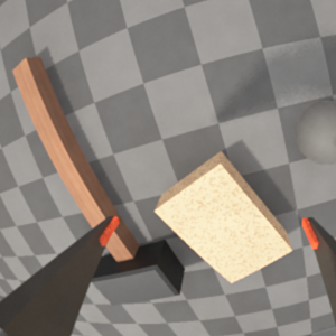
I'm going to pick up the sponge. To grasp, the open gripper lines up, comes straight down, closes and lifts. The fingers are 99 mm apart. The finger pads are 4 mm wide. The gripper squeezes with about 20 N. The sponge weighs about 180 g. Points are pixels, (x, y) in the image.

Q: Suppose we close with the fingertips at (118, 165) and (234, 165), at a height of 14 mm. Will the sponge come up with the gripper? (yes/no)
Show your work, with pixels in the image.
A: Way in: clear.
The fingers overlap it by 16 mm from their tips.
They only catch its edge, so the first finger pushes it aside.
Answer: no
